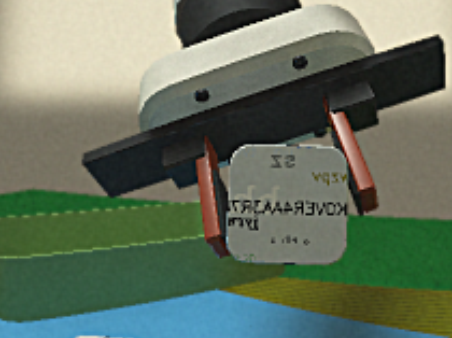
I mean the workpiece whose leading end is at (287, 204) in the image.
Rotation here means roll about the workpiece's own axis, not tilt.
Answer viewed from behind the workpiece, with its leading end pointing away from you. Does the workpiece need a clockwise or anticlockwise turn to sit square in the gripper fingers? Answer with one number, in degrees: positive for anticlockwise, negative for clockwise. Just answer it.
-19

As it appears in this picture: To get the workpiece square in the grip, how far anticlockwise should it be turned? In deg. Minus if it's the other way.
+19

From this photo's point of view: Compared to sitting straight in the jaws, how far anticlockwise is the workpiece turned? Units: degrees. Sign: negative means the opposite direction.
-19

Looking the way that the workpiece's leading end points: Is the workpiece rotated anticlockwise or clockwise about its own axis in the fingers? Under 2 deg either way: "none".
anticlockwise
